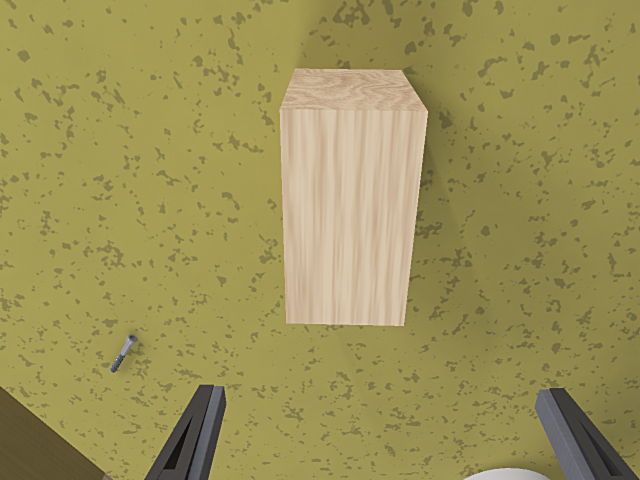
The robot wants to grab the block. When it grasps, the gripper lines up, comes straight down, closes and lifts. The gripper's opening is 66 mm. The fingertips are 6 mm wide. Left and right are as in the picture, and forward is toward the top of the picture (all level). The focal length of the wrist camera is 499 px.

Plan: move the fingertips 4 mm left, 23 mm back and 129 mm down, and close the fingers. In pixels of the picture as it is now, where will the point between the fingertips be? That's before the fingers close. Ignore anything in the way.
[346, 222]

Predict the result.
It's held firmly, and lifts cleanly.
